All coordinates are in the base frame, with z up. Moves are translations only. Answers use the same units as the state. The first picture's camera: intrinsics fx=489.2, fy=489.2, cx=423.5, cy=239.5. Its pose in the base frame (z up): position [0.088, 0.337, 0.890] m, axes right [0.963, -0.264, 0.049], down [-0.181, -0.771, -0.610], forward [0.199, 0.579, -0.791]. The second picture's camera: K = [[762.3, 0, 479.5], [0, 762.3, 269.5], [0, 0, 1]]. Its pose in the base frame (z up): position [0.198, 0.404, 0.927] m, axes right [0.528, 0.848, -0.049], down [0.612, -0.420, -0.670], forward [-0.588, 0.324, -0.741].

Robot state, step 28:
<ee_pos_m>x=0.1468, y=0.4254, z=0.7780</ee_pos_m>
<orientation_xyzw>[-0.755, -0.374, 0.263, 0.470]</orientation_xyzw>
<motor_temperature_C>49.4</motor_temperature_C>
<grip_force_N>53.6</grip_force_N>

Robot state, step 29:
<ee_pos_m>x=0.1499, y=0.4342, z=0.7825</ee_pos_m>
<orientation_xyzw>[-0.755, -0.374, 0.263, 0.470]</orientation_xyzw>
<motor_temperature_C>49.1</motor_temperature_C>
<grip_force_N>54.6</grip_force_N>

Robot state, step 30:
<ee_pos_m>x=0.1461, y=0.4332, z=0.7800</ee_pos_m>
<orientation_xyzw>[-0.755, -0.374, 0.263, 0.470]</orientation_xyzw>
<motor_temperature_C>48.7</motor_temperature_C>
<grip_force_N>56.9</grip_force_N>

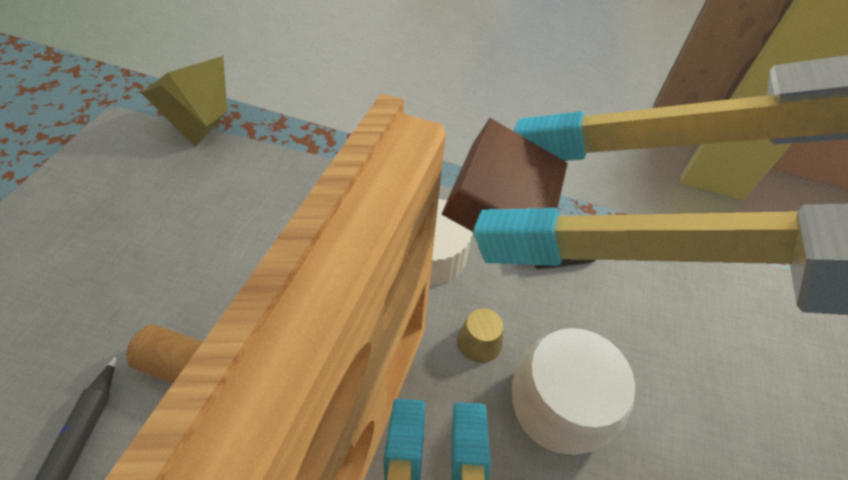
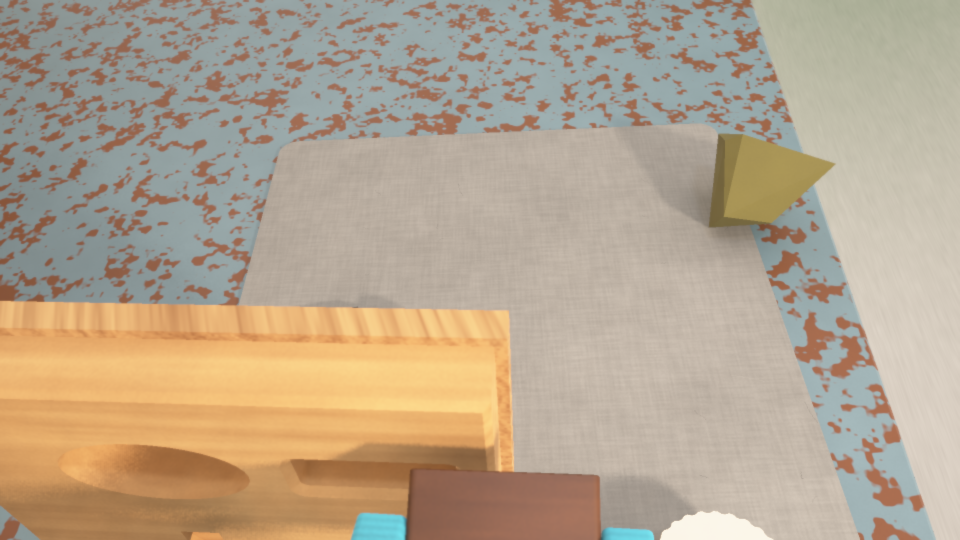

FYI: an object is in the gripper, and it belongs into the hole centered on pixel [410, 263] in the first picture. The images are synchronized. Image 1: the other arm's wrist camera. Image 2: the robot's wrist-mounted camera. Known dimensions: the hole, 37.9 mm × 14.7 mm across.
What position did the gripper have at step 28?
x=0.1468, y=0.4254, z=0.7780
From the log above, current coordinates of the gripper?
x=0.1461, y=0.4332, z=0.7800
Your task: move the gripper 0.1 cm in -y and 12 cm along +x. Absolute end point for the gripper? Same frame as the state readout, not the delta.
x=0.2661, y=0.4322, z=0.7800
